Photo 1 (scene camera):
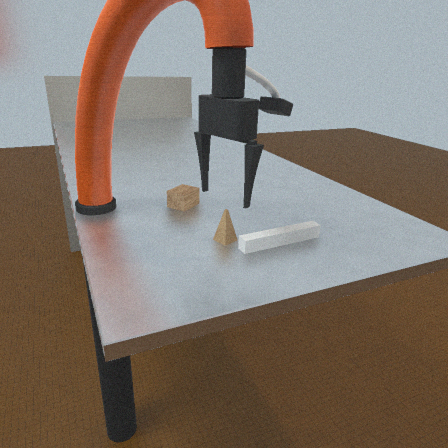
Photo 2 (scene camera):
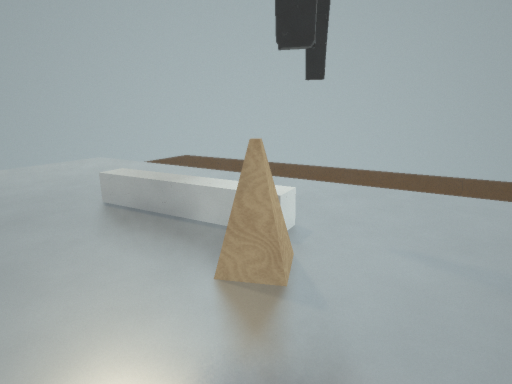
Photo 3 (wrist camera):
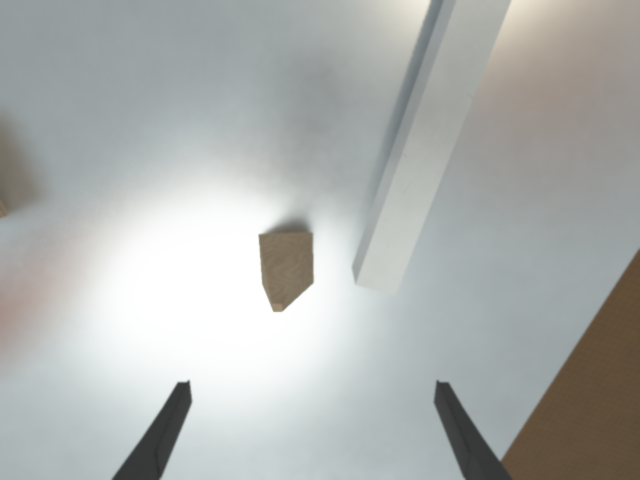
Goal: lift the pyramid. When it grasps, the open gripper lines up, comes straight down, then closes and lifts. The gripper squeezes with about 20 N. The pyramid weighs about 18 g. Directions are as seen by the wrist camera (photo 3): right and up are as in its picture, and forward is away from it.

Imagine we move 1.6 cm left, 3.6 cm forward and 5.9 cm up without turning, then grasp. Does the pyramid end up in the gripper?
No

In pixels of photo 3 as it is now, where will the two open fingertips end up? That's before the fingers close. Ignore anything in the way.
(183, 249) and (384, 250)

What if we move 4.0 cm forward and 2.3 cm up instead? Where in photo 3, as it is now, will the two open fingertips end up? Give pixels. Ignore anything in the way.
(216, 317) and (413, 318)

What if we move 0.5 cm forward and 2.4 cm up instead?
(195, 331) and (431, 332)

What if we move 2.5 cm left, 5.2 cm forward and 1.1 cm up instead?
(177, 336) and (364, 336)
